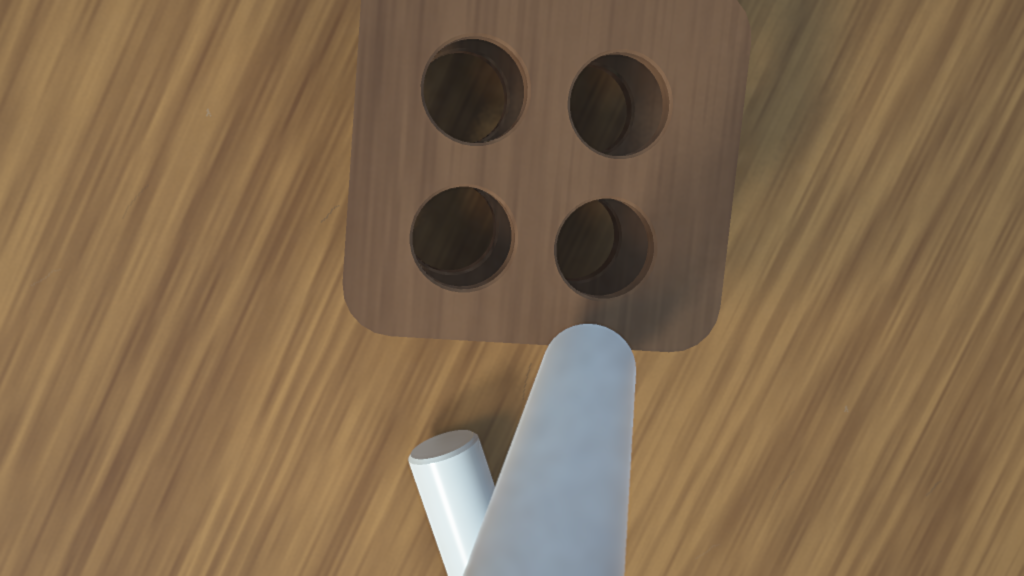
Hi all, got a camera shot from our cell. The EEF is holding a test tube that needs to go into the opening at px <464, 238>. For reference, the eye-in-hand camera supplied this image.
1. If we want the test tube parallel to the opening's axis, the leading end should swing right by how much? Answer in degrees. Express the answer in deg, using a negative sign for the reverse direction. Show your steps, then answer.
Leading end at (589, 367)
50 mm back along its center line: (566, 474)
If it were straight, that would be at (669, 443)
The difference has a component of 97.7 px left
At about 6.7 px/mm, that's 97.7 / 6.7 = 14.6 mm
Its rear end leans asin(14.6 / 50) = 17° that way, so its leading end points right
Answer: -17
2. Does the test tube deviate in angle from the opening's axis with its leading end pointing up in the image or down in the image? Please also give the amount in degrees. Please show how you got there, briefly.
Leading end at (589, 367)
50 mm back along its center line: (566, 474)
If it were straight, that would be at (669, 443)
The difference has a component of 31.2 px down in the image
At about 6.65 px/mm, that's 31.2 / 6.65 = 4.7 mm
Its rear end leans asin(4.7 / 50) = 5° that way, so its leading end points up in the image
Answer: 5 degrees up
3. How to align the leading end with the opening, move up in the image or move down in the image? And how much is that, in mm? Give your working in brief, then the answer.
Leading end at (589, 367), opening at (464, 238)
Gap along the axis ≈ 10.6 mm
Pushed straight in, it lands at (577, 355)
Its miss has a component of 120.0 px down in the image
Scale that way ≈ 4.87 px/mm
Offset = 120.0 / 4.87 = 24.6 mm
Answer: 24.6 mm up
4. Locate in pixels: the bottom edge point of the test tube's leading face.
(589, 406)
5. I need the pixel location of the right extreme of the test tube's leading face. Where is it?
(631, 369)
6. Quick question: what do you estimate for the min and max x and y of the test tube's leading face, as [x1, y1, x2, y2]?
[547, 327, 631, 406]
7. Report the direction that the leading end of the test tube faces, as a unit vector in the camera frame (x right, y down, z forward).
[0.14, -0.23, 0.96]
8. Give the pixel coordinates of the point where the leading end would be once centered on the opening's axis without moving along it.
(470, 243)
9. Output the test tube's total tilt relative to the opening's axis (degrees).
18
